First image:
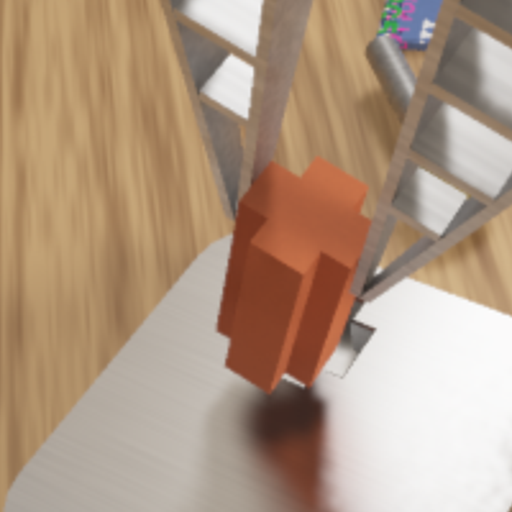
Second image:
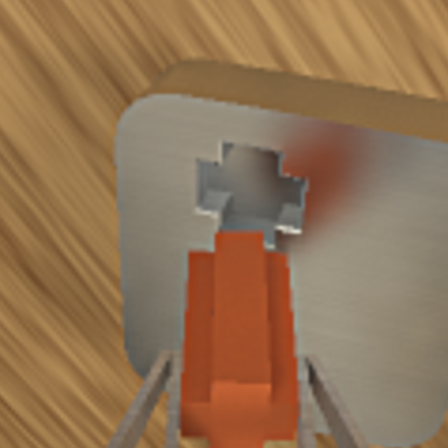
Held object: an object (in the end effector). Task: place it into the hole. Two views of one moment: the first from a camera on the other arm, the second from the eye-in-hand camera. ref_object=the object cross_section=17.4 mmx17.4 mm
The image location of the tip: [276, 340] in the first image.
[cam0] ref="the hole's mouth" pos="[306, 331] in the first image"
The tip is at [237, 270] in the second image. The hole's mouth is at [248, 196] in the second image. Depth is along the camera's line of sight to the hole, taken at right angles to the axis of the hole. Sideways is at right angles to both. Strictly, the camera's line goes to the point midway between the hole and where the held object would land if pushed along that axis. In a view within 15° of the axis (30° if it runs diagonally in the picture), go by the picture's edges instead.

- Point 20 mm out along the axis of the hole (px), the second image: [214, 258]
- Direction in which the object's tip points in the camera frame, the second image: [0.03, -0.60, 0.80]
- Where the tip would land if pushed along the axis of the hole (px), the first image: [282, 375]
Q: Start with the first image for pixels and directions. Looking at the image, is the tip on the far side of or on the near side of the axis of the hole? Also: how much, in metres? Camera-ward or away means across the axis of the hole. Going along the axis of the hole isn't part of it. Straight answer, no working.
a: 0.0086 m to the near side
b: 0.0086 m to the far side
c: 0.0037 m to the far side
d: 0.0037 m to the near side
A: a
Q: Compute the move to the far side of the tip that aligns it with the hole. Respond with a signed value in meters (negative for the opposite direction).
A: 0.0086
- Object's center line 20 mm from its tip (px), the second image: [238, 349]
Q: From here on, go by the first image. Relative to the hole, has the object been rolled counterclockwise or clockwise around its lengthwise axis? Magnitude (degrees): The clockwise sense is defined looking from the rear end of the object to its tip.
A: 0.0°
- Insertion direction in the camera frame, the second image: [0.32, -0.54, 0.78]
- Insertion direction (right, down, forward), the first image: [0.06, 0.57, 0.82]
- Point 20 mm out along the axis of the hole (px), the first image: [294, 249]
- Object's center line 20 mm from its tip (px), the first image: [294, 274]
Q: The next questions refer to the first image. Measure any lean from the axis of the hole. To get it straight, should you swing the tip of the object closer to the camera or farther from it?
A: closer
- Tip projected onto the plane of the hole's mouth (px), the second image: [251, 241]
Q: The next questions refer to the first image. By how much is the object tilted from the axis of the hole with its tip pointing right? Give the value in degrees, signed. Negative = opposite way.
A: -12.4
